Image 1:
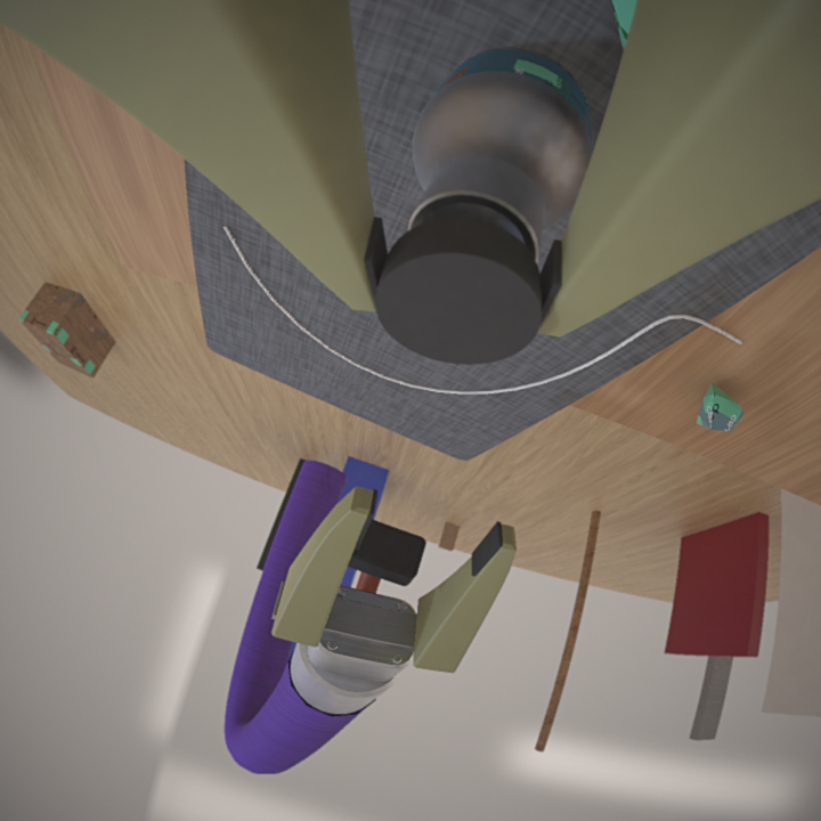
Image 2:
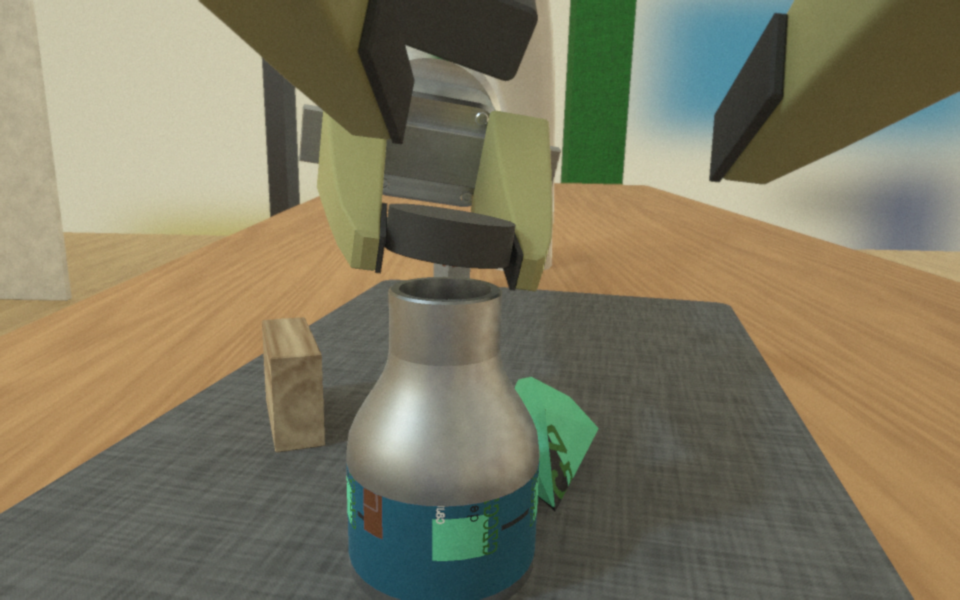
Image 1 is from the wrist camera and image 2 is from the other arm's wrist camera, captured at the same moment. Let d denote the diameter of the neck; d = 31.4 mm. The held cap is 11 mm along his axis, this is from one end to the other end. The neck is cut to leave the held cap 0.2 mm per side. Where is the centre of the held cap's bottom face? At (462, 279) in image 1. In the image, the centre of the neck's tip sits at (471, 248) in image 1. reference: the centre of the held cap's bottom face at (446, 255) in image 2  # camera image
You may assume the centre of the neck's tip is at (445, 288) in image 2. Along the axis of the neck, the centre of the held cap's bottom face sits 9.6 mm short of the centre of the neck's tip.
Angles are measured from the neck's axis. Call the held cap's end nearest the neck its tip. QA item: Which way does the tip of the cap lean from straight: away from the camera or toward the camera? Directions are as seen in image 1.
The tip leans 2° away from the camera.
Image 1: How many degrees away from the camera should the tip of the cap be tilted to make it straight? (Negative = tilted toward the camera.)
-2°
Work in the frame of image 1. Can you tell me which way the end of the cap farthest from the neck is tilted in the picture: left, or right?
Right
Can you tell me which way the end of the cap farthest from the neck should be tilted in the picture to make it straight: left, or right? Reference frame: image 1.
Left
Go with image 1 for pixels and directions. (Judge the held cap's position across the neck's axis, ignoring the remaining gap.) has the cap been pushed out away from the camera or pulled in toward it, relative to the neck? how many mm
pushed out away from the camera, 1 mm
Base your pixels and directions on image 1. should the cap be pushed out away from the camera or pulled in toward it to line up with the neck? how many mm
pulled in toward the camera, 1 mm
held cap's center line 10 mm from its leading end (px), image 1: (458, 312)
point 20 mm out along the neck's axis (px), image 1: (451, 309)
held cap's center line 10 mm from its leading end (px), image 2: (452, 218)
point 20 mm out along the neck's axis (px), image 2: (446, 216)
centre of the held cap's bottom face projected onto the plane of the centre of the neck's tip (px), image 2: (446, 289)
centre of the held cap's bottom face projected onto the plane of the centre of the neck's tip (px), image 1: (471, 252)
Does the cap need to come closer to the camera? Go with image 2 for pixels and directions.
No.
